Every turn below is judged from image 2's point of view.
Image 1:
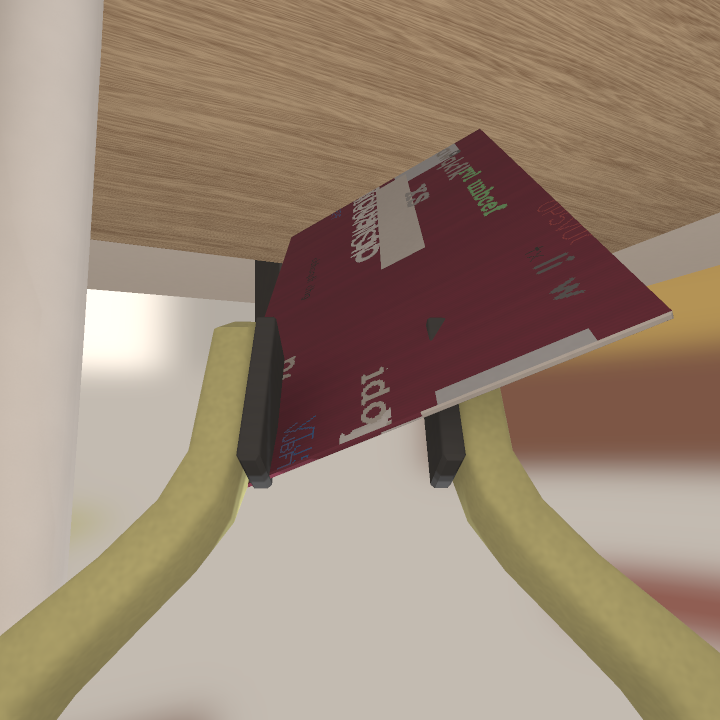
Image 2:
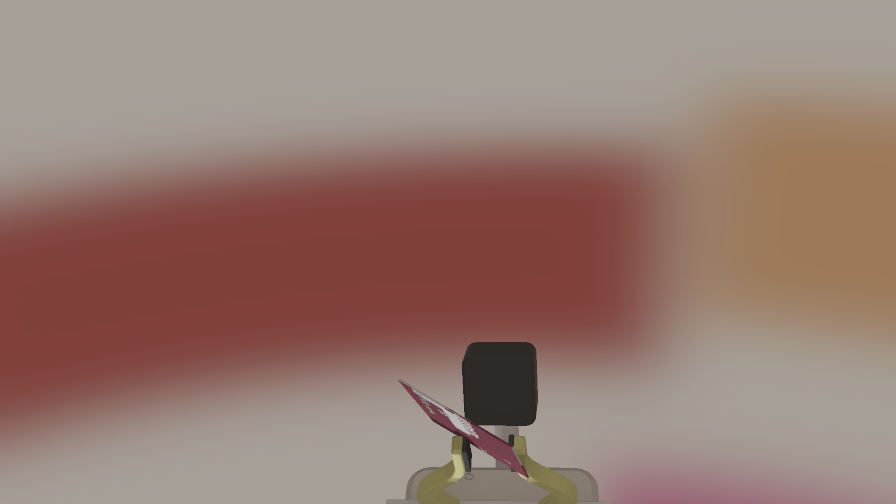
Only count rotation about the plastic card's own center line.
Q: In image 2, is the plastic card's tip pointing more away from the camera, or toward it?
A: toward
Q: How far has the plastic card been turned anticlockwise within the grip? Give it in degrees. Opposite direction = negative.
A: -30
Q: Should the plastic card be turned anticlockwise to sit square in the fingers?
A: yes
